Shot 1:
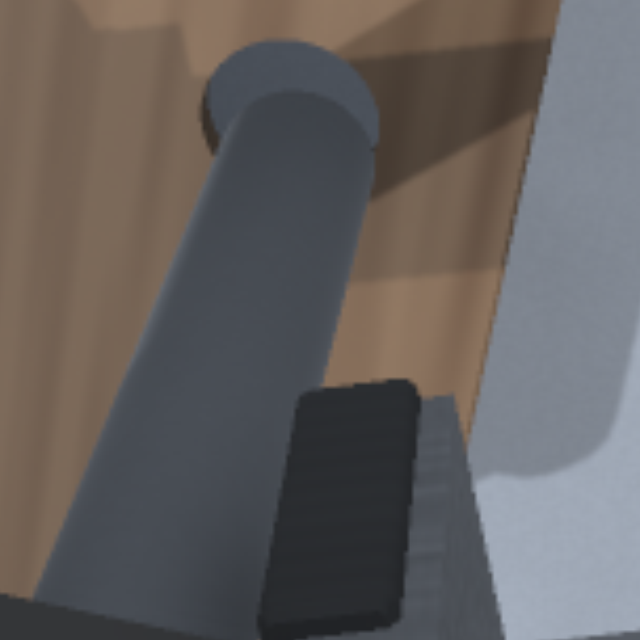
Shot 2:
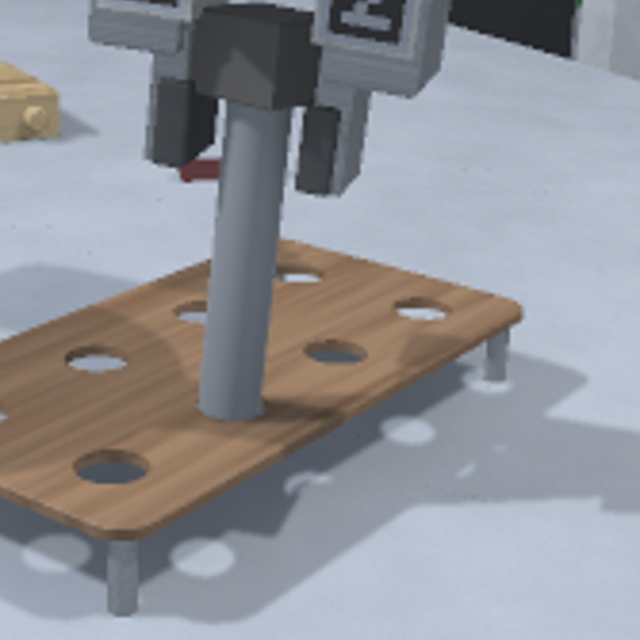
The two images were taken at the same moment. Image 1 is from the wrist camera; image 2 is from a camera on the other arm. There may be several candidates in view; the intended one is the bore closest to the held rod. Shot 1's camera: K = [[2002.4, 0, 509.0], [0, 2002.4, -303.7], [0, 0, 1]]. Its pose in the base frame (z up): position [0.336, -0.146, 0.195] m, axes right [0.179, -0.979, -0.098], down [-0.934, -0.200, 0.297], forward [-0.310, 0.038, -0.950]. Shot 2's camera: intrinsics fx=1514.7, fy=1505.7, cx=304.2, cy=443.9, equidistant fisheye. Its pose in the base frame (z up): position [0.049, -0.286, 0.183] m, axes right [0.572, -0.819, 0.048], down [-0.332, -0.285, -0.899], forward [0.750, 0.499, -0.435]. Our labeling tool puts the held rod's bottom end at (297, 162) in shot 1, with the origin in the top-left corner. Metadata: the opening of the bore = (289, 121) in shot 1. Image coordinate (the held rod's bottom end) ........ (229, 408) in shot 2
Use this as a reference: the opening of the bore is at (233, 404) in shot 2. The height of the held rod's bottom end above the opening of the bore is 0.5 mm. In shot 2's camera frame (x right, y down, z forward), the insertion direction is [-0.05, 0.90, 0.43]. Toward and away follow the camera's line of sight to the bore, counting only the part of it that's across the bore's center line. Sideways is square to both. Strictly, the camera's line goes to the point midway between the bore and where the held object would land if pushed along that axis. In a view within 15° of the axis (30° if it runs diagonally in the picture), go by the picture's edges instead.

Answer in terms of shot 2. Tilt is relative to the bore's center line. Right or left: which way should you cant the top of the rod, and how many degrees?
Left, 3.6 degrees

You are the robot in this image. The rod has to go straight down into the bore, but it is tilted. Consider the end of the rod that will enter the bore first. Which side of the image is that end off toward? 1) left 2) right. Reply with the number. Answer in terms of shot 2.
1

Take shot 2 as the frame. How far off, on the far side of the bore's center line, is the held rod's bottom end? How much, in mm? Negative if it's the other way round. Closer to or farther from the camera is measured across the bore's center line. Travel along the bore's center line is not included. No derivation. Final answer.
-3.1

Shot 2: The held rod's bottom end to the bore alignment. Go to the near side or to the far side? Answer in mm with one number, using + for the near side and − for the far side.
-3.1

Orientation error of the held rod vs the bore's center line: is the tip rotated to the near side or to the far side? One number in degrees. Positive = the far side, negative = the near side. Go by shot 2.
-1.5

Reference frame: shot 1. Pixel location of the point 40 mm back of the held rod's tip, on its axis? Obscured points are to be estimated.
(184, 506)

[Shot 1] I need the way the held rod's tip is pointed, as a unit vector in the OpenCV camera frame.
[0.05, -0.25, 0.97]

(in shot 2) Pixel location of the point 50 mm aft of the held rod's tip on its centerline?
(255, 148)

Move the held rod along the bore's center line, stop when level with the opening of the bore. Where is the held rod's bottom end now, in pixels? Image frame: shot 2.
(229, 410)

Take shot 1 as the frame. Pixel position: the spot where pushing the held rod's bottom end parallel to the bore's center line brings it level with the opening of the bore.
(298, 158)

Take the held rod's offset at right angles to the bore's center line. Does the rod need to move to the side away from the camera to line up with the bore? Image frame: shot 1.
No

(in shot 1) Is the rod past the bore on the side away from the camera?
Yes
